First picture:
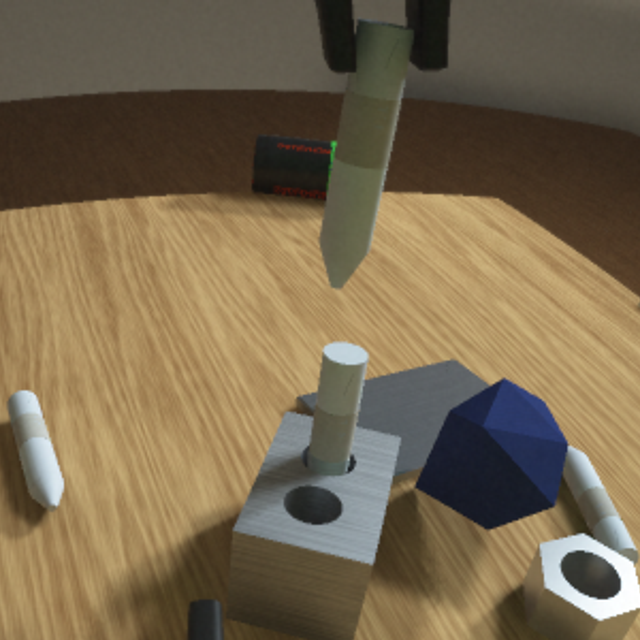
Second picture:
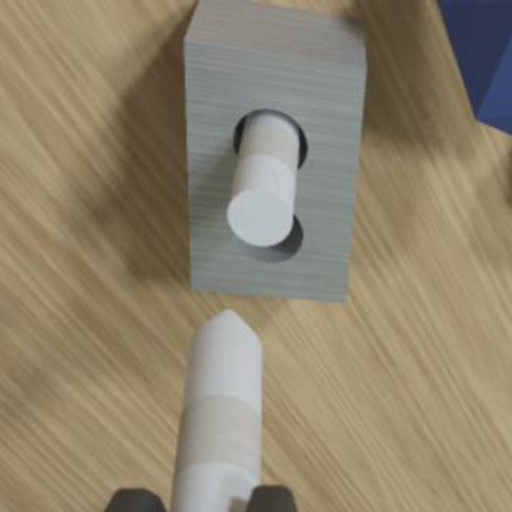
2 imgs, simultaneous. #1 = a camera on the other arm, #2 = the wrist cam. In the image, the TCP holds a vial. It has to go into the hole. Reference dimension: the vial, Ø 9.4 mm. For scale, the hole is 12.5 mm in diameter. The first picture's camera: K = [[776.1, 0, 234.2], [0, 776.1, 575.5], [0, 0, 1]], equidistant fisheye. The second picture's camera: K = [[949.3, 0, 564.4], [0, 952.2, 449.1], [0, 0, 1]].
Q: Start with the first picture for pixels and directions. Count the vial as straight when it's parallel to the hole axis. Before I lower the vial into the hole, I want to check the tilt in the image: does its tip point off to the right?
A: No
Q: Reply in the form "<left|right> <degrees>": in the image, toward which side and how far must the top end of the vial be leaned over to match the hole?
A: left 3
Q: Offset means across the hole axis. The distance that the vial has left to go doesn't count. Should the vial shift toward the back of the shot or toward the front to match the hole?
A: Toward the front
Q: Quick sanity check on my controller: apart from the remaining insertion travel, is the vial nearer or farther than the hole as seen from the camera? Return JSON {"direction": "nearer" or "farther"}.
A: {"direction": "farther"}
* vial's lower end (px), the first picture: (336, 286)
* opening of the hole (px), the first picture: (313, 504)
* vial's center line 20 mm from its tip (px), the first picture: (355, 186)
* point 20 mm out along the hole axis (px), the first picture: (325, 426)
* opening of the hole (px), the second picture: (268, 232)
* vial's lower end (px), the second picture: (228, 316)
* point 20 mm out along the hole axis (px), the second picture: (261, 289)
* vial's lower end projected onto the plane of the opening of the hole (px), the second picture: (251, 179)
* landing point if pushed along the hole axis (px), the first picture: (308, 473)
